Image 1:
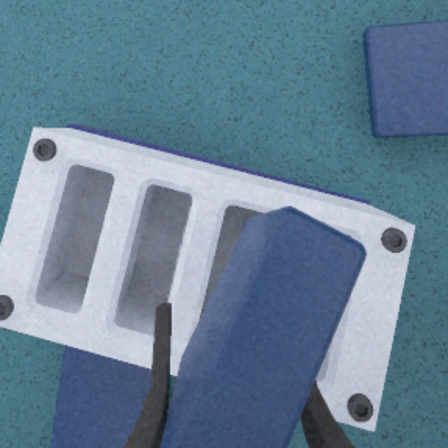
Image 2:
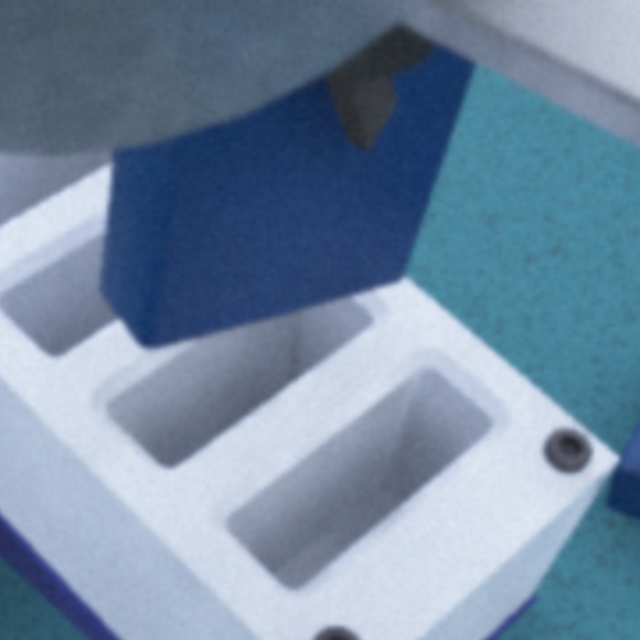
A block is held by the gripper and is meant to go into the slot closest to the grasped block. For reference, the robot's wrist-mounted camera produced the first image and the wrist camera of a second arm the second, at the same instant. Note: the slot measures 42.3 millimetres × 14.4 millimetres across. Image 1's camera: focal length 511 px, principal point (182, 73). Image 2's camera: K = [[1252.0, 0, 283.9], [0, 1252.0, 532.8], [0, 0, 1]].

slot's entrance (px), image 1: (234, 282)
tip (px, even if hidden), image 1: (238, 299)
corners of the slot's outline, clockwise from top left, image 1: (227, 204), (274, 216), (241, 363), (192, 350)
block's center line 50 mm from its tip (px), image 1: (253, 337)
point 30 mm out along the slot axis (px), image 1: (243, 320)
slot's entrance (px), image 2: (245, 353)
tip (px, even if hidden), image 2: (255, 288)
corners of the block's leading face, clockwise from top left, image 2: (102, 292), (351, 232), (397, 283), (145, 352)
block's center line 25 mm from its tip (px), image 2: (292, 125)
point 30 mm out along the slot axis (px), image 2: (267, 204)
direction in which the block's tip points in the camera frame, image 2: [-0.19, 0.62, 0.76]
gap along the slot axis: 14.5 mm
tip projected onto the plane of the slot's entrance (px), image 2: (246, 354)
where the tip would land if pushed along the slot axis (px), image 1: (234, 282)
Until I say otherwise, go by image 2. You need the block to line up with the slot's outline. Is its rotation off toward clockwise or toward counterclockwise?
It's off toward clockwise.
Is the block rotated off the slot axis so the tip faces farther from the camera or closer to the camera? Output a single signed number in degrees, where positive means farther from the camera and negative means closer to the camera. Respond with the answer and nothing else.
-10
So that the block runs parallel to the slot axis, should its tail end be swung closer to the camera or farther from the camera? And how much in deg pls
closer, 10°
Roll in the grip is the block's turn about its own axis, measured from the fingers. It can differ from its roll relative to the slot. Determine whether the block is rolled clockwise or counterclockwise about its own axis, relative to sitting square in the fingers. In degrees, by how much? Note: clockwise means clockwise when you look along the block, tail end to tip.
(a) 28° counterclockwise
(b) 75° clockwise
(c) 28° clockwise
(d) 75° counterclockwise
c
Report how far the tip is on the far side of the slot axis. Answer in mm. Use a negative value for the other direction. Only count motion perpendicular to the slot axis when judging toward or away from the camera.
-0.1
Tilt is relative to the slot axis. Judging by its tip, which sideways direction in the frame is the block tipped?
Left
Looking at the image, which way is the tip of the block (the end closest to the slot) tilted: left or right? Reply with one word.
left
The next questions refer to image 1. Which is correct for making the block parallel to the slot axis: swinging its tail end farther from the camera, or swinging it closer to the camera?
farther
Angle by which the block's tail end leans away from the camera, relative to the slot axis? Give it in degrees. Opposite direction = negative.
-11
